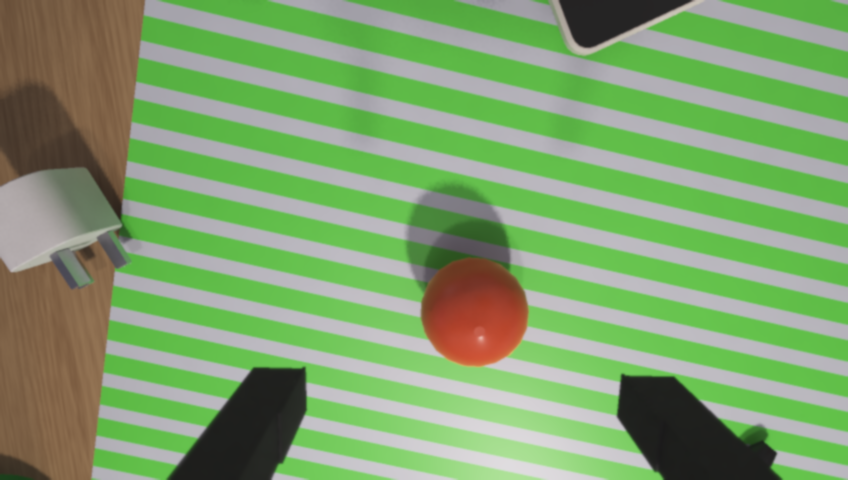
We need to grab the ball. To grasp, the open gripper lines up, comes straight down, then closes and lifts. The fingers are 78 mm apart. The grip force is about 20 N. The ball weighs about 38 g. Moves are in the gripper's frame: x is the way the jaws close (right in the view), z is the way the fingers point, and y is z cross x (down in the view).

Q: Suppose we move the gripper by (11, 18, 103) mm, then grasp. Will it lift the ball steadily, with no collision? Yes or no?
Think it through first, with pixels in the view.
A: Open fingertips: (385, 316) and (554, 319)
Their height above the table: 25 mm
Way in: clear.
The fingers overlap it by 24 mm from their tips.
Width at the pads: 48 mm
Once gripped, the pads press on it head-on.
Weight: about 38 g
Center of mass: (474, 311), 3 mm horizontally from the middle of where it's gripped
The pads can hold that.
Answer: Yes

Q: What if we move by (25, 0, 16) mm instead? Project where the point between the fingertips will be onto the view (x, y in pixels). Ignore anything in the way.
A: (548, 365)

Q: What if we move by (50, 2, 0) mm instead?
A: (659, 404)

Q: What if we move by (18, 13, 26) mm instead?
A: (514, 391)

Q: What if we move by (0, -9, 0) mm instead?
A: (462, 359)

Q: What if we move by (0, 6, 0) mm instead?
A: (461, 414)
